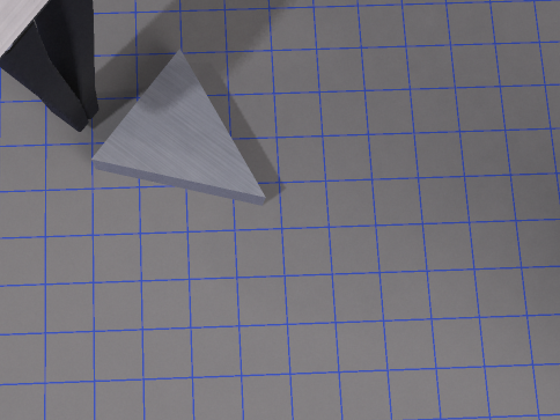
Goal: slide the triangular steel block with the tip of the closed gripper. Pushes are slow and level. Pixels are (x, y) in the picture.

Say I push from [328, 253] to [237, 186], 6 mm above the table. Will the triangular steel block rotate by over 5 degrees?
No.
